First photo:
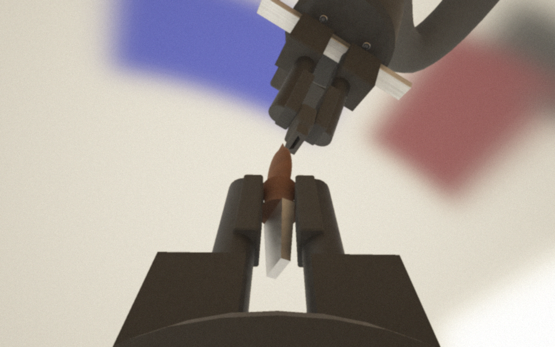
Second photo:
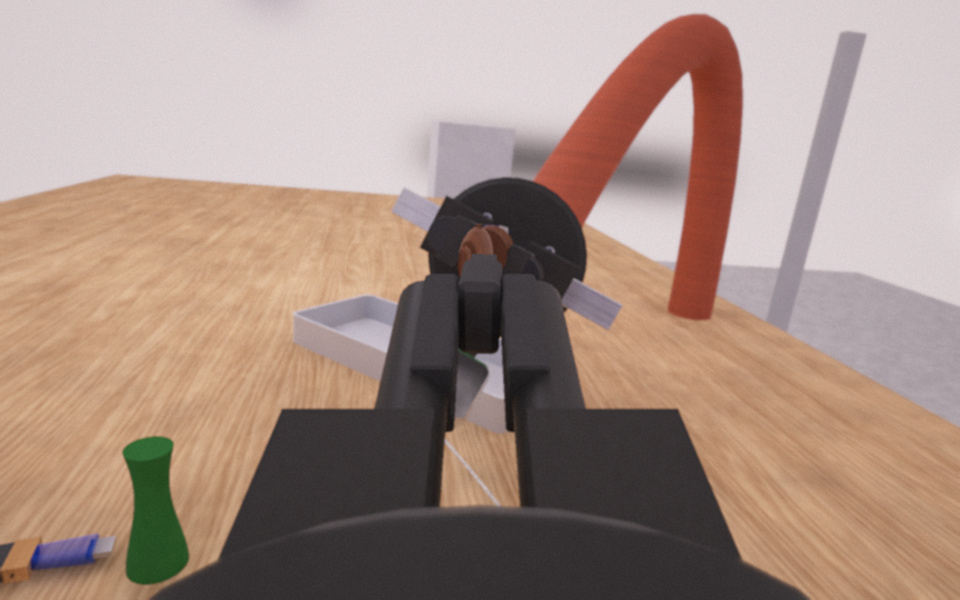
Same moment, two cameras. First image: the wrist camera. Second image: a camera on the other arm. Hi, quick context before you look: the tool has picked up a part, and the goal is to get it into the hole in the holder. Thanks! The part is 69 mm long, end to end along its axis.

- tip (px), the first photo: [279, 151]
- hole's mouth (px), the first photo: [295, 143]
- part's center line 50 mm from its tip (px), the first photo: [278, 226]
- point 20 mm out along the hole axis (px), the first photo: [286, 169]
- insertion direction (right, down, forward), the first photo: [0.23, -0.69, 0.69]
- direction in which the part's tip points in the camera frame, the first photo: [0.01, -0.61, 0.79]
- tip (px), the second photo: [463, 266]
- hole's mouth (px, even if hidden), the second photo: [483, 281]
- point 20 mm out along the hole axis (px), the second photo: [487, 255]
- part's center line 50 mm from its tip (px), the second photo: [494, 246]
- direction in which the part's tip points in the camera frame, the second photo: [-0.20, 0.20, -0.96]
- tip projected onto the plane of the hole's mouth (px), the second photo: [460, 281]
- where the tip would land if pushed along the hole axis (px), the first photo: [284, 137]
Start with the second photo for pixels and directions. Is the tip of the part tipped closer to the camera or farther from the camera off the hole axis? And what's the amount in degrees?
closer, 11 deg
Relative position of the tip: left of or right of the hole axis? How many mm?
left, 6 mm
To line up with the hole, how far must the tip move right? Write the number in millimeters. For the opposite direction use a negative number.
6
